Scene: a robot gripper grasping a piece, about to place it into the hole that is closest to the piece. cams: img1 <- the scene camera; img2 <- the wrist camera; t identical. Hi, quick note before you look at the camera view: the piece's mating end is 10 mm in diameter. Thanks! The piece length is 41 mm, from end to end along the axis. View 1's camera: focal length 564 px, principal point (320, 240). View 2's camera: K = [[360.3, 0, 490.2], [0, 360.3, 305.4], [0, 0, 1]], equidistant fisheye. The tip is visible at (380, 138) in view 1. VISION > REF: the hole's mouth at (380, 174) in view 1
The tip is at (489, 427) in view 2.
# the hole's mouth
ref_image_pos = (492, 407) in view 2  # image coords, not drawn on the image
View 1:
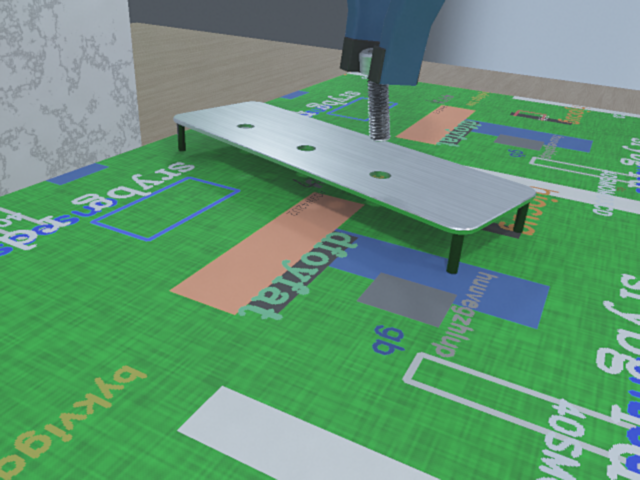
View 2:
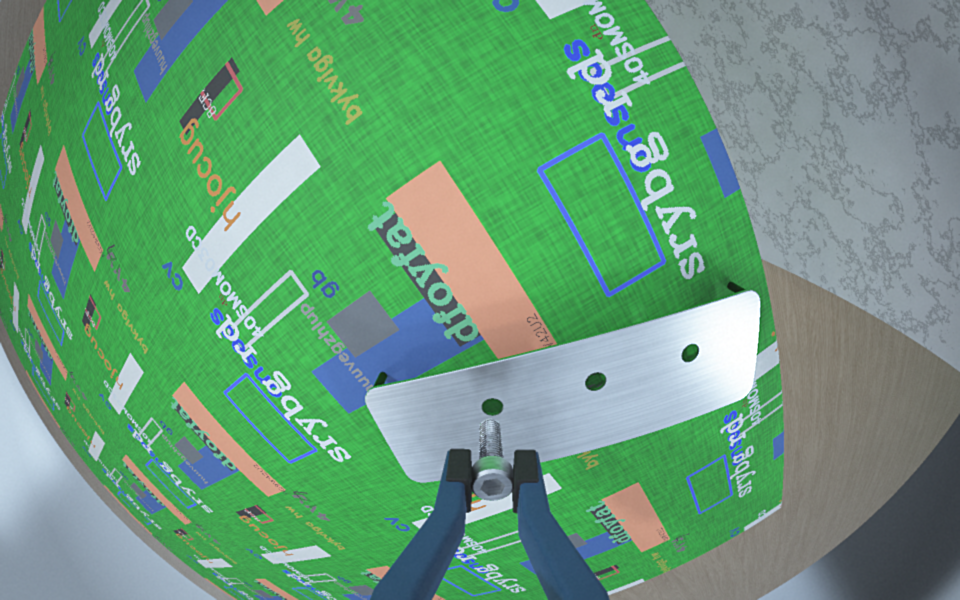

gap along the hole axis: 20 mm
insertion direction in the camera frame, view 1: [-0.05, 0.89, 0.46]
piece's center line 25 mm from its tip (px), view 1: (378, 86)
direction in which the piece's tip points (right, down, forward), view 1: [0.09, 0.86, 0.50]
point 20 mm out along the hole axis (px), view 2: (492, 433)
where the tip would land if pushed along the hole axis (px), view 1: (376, 176)
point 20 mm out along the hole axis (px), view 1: (384, 135)
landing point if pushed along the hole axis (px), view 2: (489, 401)

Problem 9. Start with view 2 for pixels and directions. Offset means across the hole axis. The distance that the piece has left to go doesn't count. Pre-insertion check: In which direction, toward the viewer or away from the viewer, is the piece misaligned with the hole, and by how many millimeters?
Toward the viewer, 3 mm

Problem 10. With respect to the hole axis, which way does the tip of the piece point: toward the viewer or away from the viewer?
away

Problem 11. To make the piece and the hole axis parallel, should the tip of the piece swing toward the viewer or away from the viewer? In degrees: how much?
toward, 8°
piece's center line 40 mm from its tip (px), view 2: (492, 486)
